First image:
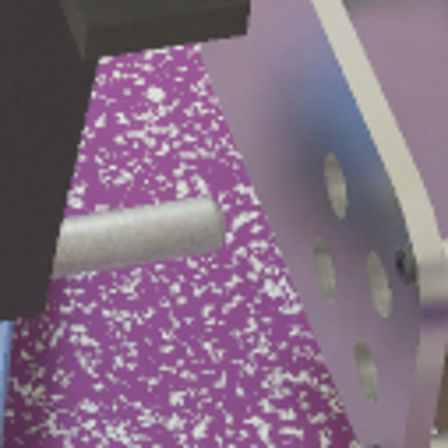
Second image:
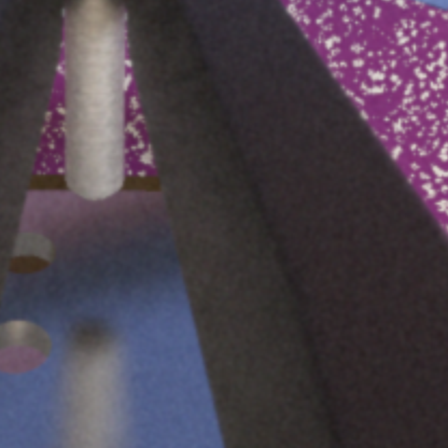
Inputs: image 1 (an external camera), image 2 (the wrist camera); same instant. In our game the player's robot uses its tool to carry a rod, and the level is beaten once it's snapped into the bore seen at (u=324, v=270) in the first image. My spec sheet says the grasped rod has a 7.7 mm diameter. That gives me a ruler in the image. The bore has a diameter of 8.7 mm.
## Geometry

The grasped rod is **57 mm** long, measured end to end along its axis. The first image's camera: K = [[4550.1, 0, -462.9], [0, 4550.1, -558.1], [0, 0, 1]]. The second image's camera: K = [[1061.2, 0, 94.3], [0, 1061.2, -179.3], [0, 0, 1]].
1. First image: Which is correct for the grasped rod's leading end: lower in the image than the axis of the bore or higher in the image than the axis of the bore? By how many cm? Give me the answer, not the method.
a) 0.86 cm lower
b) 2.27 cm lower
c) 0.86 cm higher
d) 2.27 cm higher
c

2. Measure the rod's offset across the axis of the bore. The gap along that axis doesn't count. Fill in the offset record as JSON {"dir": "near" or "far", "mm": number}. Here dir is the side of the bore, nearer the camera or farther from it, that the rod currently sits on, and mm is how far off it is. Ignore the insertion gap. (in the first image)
{"dir": "far", "mm": 4.5}

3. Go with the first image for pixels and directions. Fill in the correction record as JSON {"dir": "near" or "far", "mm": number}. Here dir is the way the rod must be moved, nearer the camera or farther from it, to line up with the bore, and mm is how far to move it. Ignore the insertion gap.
{"dir": "near", "mm": 4.5}

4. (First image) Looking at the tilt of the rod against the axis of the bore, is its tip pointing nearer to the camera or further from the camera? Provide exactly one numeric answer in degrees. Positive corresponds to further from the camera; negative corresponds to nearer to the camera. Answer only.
1

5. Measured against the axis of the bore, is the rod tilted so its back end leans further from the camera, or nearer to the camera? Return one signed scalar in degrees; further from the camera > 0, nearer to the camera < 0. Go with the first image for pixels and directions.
-1

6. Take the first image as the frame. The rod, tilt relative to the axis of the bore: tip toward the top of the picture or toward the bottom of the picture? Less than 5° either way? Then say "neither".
neither
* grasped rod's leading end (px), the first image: (219, 222)
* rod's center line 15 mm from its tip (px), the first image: (114, 239)
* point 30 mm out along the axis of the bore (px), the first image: (110, 306)
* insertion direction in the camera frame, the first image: [0.98, -0.14, 0.13]
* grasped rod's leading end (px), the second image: (94, 187)
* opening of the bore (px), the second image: (25, 252)
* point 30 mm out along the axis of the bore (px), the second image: (23, 59)
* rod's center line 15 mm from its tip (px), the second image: (94, 89)
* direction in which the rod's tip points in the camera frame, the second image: [0.00, 0.96, 0.29]
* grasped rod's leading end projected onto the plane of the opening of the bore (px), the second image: (93, 262)
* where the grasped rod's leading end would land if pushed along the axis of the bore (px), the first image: (303, 208)
